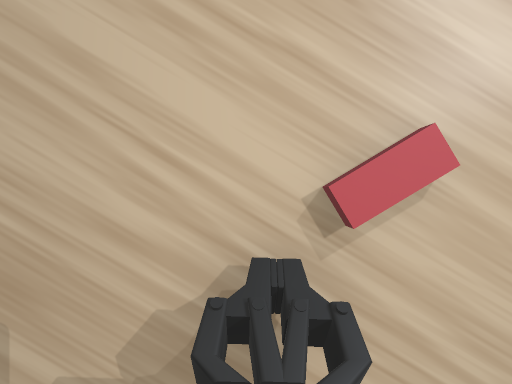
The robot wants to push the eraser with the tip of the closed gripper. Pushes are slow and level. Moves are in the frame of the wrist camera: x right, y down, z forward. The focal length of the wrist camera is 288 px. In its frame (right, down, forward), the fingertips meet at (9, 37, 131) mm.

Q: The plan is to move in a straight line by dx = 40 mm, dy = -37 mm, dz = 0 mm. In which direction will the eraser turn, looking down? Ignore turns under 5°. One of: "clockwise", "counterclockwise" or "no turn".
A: no turn

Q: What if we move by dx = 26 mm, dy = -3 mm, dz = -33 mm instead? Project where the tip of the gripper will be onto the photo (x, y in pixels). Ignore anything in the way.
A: (357, 290)

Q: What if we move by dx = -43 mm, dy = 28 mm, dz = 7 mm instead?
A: (184, 326)

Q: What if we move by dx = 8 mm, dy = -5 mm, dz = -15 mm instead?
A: (296, 270)
